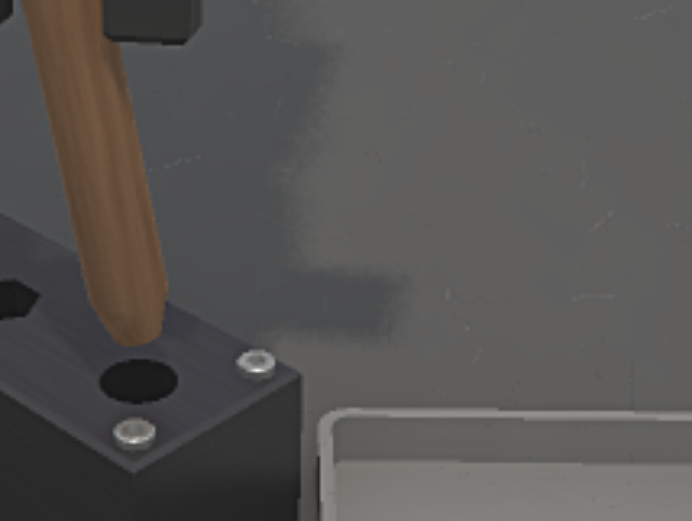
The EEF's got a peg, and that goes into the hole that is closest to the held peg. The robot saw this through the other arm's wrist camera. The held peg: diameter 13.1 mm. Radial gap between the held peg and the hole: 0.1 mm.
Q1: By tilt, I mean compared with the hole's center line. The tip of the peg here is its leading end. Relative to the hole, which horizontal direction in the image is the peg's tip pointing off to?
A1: Right
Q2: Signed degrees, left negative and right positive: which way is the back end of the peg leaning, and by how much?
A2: -9°
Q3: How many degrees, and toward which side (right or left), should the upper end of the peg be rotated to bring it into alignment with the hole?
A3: 9° to the right
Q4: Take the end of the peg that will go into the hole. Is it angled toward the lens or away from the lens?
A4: Toward the lens
